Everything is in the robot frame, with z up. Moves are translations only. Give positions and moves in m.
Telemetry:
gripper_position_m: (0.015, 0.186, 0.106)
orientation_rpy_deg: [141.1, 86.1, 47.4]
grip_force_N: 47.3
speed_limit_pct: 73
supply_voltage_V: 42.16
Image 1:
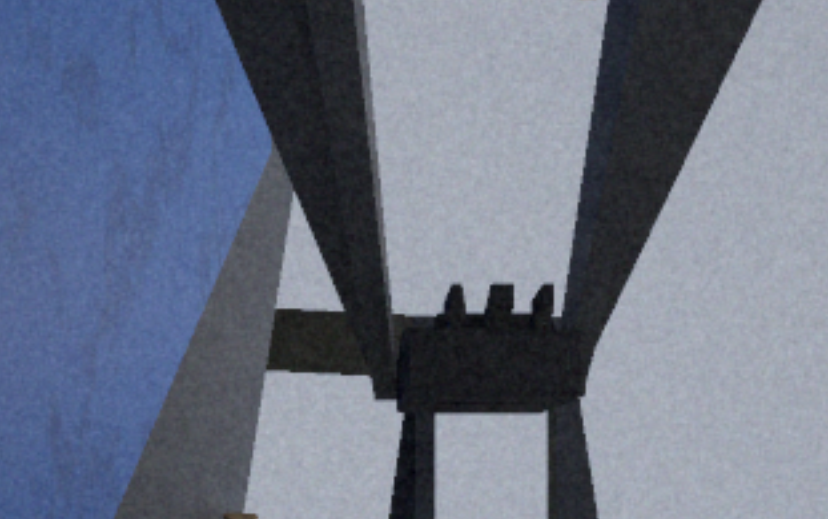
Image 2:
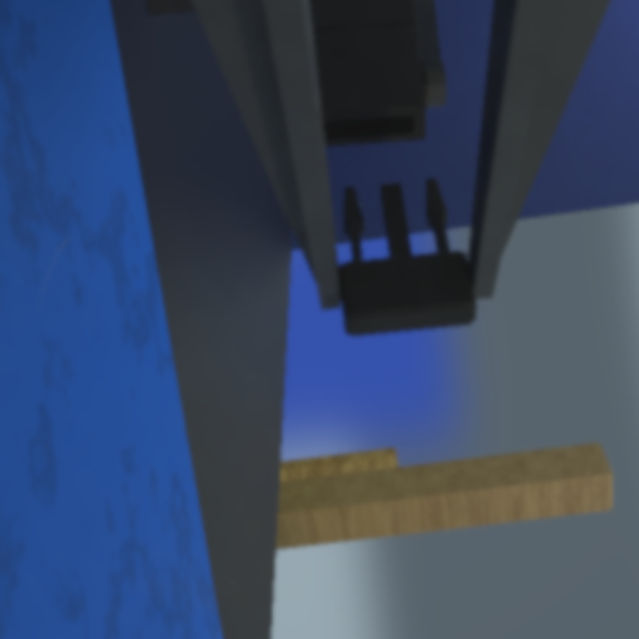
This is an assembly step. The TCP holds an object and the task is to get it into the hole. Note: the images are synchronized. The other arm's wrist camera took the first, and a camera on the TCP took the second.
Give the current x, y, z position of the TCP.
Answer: (0.015, 0.186, 0.106)

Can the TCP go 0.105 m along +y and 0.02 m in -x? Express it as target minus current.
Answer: (-0.020, 0.105, 0.000)
